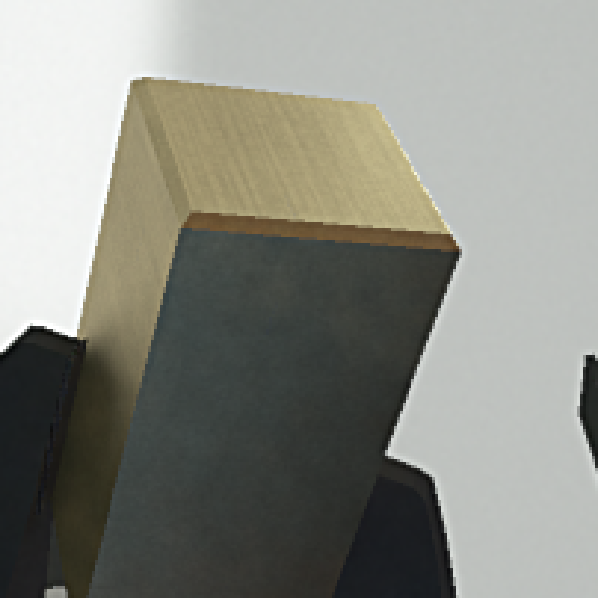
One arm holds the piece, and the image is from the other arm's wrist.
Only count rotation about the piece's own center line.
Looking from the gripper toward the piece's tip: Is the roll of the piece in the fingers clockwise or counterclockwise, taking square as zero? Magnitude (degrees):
29.6° clockwise

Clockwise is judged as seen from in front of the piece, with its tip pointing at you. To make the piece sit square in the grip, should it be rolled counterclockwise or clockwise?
clockwise

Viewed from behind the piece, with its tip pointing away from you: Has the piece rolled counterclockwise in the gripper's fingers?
no
